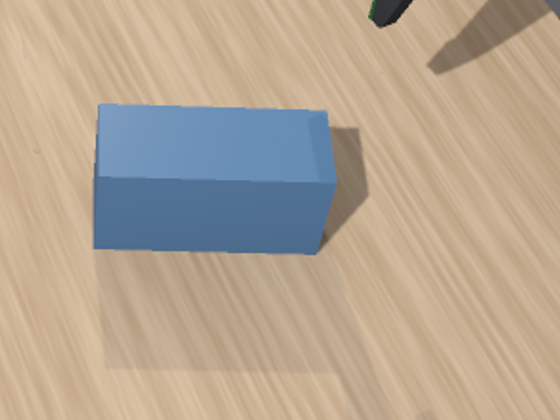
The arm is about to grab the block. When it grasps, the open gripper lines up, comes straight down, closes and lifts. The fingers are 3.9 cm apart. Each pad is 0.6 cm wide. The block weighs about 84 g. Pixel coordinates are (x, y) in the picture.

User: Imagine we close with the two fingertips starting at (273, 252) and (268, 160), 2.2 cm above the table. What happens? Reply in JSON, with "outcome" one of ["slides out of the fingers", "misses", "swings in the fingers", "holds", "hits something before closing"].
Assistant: {"outcome": "hits something before closing"}
